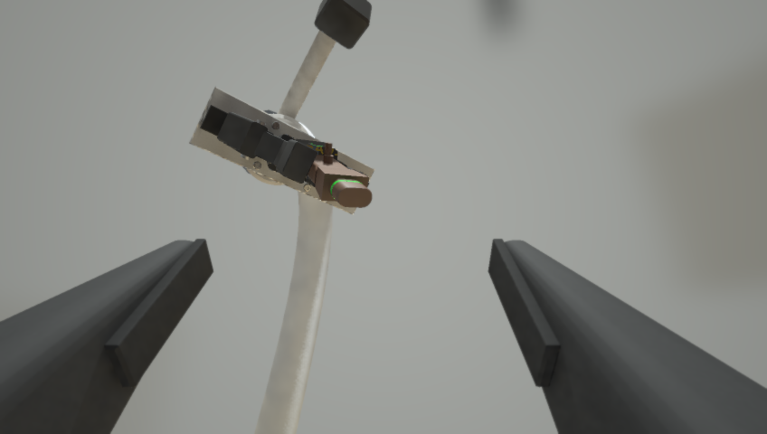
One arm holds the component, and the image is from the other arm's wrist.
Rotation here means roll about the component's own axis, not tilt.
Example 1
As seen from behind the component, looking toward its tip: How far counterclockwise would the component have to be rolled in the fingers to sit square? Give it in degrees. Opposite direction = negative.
20
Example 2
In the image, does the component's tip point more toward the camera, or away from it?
toward
